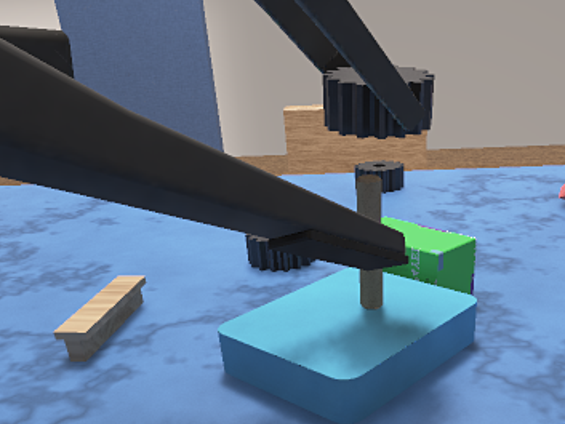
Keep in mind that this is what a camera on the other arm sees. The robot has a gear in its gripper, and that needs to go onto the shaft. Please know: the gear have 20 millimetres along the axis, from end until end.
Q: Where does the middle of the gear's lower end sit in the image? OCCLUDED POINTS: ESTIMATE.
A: [377, 124]
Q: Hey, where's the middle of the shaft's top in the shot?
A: [368, 177]
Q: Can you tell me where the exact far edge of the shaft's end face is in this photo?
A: [368, 174]
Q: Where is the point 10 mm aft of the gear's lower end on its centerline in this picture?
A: [378, 100]
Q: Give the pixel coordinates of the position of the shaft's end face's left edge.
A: [358, 177]
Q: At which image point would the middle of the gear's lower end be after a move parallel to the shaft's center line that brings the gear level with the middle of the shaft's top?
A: [378, 173]
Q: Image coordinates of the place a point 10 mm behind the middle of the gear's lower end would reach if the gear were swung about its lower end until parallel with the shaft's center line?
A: [377, 99]
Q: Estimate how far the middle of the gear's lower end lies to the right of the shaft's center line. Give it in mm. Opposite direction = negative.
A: 5
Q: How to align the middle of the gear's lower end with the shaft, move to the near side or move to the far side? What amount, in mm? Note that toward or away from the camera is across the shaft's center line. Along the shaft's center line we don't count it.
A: Can't tell exactly from this view: probably between 10 mm to the near side and 3 mm to the far side. A closer look or another angle would help.
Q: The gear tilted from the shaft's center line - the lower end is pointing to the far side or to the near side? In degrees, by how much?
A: 5° to the far side
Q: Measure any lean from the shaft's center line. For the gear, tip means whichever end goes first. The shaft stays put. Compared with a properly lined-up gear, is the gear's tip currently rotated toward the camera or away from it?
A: The tip is rotated 5° away from the camera.
